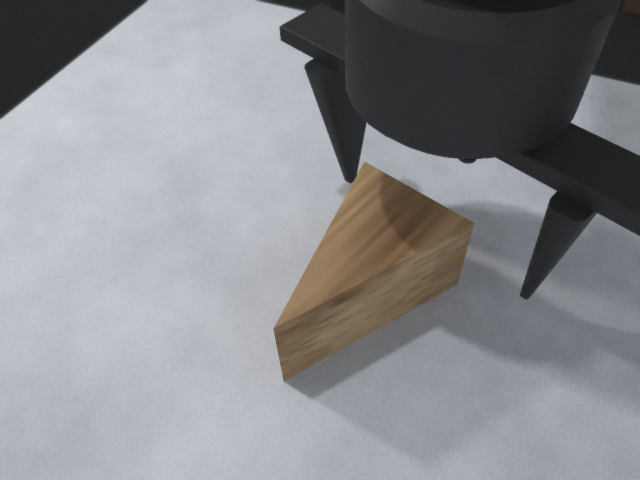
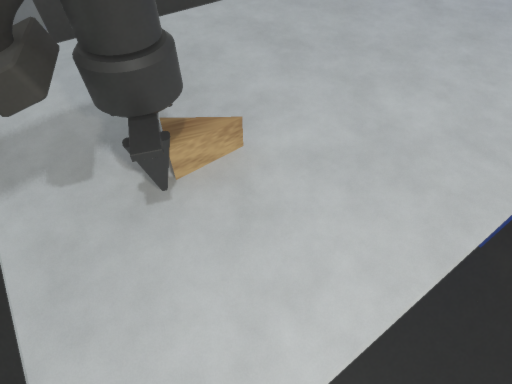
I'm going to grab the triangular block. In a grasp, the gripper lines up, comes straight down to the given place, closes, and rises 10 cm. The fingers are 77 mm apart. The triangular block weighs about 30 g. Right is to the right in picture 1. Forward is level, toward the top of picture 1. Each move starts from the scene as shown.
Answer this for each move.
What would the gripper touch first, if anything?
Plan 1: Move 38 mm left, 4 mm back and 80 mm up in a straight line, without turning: Nothing
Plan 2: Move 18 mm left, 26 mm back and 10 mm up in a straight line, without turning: Nothing
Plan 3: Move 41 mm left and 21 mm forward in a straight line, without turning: The triangular block
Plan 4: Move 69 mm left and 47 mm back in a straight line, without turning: Nothing
